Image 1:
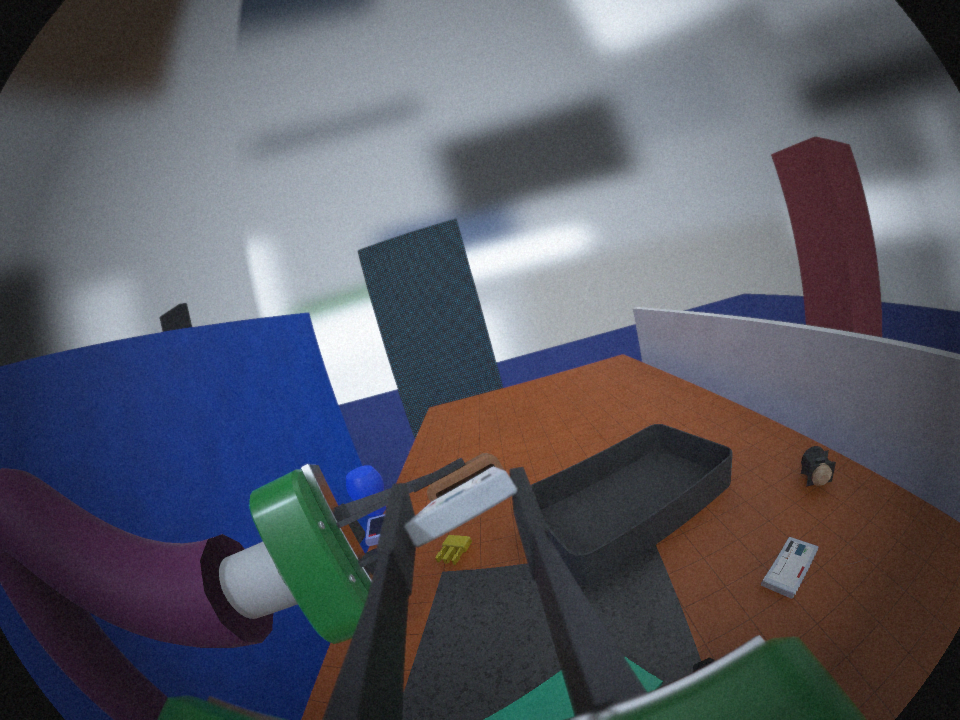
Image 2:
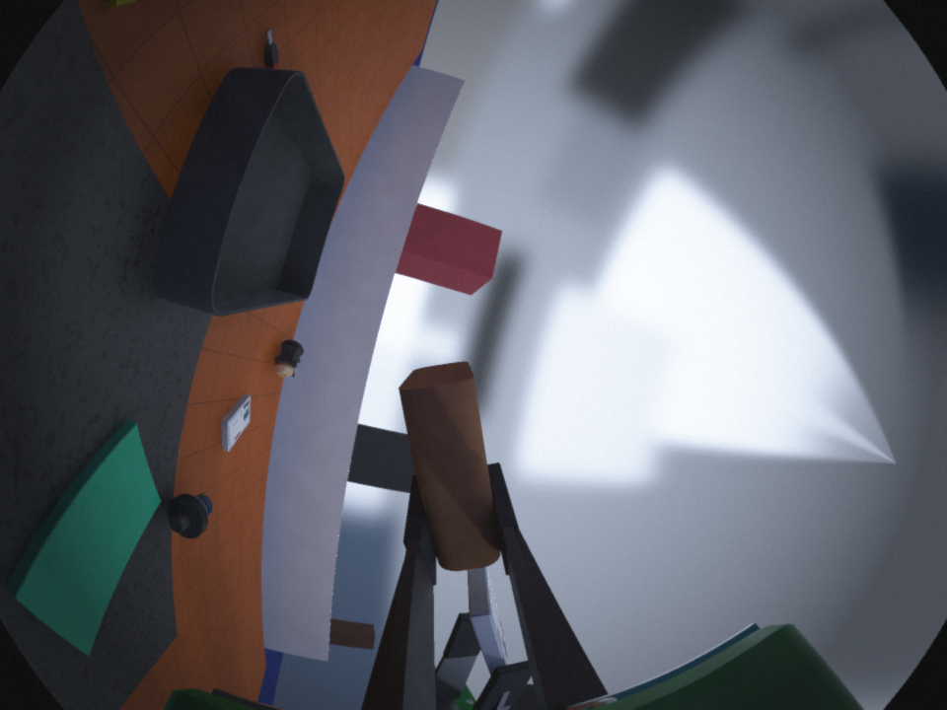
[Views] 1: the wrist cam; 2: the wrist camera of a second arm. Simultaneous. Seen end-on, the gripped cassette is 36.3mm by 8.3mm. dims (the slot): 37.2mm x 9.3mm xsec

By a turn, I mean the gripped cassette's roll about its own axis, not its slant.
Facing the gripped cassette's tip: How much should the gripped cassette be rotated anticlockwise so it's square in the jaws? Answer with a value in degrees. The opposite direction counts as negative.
22

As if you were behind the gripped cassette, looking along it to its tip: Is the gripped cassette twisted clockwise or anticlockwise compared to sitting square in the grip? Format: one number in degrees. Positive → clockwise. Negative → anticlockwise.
-22

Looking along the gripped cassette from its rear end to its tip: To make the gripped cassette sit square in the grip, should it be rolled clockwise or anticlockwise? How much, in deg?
Clockwise, 22°

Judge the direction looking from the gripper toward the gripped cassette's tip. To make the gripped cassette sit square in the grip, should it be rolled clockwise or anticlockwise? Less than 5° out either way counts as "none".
Clockwise
